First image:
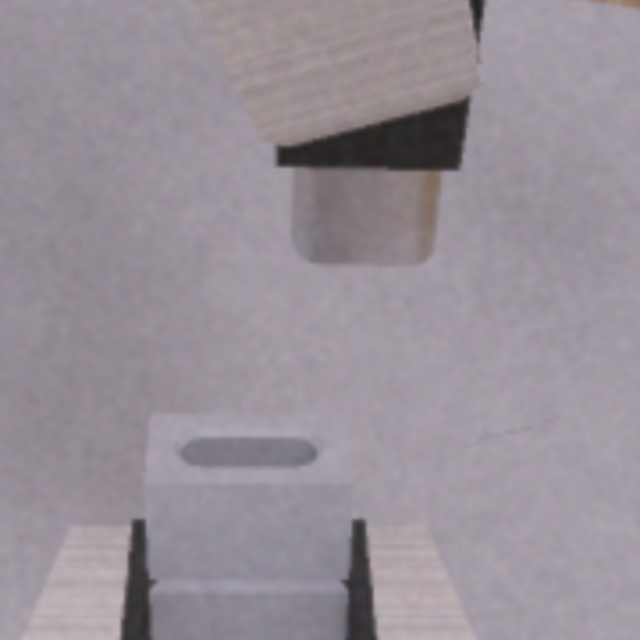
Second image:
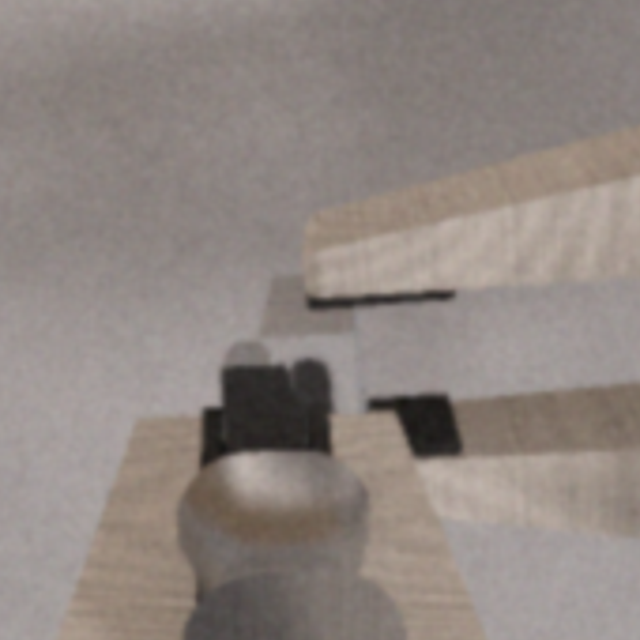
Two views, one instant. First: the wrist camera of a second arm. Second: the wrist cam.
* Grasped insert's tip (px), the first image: [363, 249]
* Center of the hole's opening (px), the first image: [248, 447]
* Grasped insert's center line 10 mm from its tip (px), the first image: [368, 152]
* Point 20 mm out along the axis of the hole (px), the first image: [248, 255]
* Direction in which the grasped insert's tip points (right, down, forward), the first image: [0.02, 0.72, 0.70]
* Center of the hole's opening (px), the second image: [311, 410]
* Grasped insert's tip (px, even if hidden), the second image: [248, 393]
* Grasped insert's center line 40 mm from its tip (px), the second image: [277, 590]
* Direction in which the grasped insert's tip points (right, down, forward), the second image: [-0.05, -0.34, 0.94]
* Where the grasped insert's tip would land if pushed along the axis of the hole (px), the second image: [262, 332]
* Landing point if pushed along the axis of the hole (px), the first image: [354, 418]
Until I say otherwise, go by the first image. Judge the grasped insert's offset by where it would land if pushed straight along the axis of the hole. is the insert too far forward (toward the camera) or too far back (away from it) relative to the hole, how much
too far back, 5 mm
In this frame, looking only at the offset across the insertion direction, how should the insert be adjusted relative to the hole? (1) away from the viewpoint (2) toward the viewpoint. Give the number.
2
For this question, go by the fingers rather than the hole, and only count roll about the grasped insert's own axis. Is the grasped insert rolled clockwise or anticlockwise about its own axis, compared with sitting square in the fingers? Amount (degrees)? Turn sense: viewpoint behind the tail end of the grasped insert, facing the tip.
0 deg
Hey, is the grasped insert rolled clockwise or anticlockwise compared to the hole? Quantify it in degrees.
Clockwise, 4 deg
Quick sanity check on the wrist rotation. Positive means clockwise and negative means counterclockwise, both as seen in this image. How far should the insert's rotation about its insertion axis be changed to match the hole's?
-4°
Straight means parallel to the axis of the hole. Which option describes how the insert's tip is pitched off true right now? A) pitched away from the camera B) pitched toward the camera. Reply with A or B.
A
